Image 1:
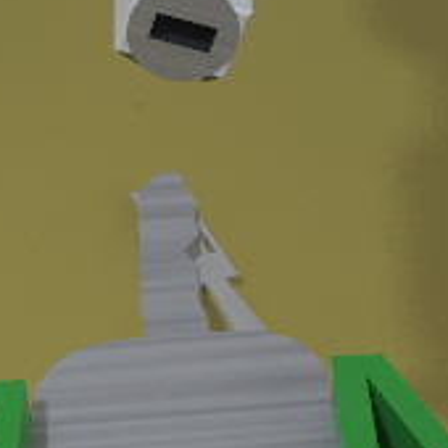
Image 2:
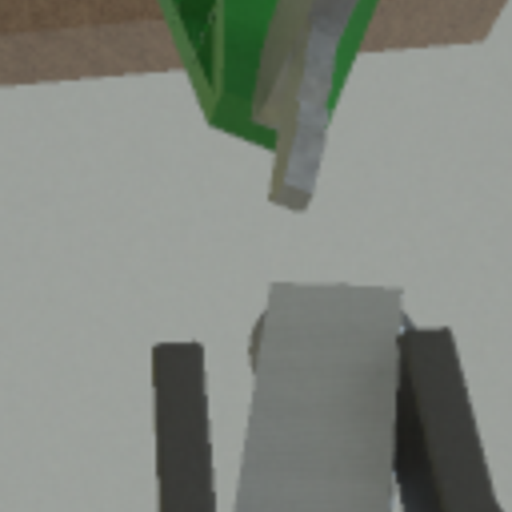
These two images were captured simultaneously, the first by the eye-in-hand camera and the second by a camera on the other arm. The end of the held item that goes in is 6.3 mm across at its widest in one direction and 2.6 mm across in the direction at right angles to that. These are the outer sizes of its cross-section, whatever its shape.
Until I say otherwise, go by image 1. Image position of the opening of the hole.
[183, 33]
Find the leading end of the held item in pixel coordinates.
[169, 182]
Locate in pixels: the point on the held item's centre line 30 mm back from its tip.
[180, 388]
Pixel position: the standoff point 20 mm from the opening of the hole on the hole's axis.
[189, 141]
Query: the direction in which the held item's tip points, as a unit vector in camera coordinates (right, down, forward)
[-0.04, -0.69, 0.72]
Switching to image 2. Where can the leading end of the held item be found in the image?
[294, 197]
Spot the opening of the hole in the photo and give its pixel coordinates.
[335, 356]
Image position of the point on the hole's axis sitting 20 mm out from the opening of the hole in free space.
[352, 200]
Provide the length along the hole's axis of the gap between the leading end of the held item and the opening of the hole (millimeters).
21 mm
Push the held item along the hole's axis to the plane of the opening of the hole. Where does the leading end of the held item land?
[269, 359]
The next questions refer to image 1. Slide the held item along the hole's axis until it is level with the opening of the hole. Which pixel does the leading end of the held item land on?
[164, 67]
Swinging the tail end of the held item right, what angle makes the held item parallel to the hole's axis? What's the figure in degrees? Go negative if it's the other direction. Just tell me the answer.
-0.4
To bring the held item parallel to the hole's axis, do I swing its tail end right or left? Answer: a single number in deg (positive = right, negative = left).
-0.4
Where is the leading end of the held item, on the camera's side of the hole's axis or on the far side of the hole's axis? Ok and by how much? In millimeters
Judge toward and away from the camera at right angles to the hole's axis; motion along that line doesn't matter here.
far side, 4 mm
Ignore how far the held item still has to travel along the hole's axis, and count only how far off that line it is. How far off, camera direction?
4 mm too far from the camera.
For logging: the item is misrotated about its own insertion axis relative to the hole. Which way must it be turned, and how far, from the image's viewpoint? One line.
clockwise 22.6 degrees
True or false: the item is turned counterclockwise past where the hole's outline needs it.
True
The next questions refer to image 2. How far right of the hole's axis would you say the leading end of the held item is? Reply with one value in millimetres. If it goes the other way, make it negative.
-5
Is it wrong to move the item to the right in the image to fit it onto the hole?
No
